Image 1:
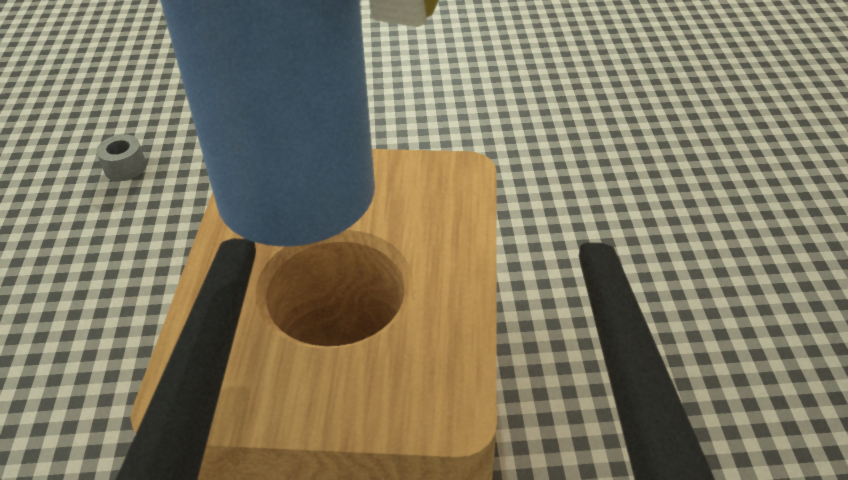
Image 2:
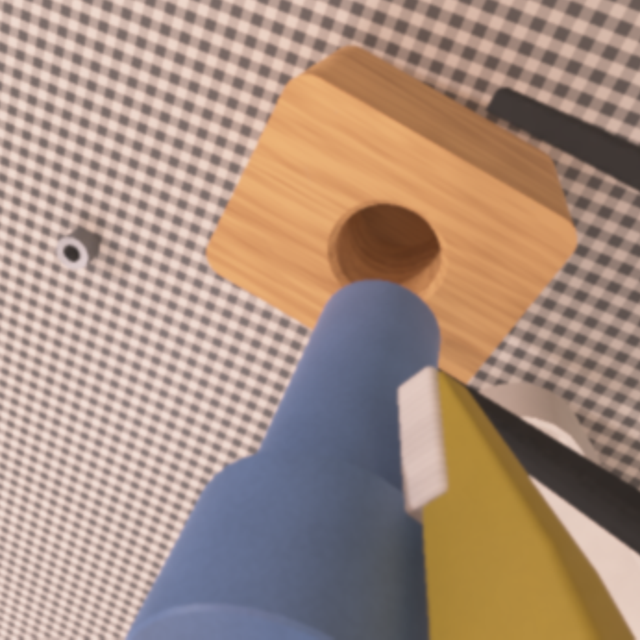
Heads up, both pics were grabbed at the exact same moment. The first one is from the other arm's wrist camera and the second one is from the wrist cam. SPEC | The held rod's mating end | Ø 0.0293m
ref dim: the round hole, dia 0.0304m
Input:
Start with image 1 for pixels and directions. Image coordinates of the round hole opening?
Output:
(334, 284)

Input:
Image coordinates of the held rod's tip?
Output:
(297, 198)

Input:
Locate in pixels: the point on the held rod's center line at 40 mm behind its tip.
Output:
(263, 3)

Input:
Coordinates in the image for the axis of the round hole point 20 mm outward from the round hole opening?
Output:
(324, 218)

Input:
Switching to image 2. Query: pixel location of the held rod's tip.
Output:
(379, 330)

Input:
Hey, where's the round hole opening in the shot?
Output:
(386, 256)

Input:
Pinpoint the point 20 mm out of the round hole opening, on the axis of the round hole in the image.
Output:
(375, 290)

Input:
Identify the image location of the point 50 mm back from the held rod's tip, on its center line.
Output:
(335, 487)

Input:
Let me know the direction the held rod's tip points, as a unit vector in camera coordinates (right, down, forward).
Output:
[0.24, -0.34, 0.91]

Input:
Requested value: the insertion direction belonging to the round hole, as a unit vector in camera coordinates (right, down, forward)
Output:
[0.24, -0.34, 0.91]

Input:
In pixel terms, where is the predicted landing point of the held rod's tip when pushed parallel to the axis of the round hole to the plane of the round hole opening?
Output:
(395, 273)

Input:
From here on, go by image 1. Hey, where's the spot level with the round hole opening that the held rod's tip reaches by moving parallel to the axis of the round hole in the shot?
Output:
(315, 301)

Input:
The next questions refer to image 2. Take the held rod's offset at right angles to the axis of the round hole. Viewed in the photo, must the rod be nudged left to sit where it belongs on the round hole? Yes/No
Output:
Yes

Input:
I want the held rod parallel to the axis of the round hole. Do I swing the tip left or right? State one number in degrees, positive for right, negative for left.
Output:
0

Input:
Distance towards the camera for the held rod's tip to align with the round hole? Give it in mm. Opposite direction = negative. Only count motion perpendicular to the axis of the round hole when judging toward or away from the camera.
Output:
4.5

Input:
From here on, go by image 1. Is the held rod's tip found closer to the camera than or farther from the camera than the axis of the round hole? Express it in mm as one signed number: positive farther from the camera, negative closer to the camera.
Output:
-3.9
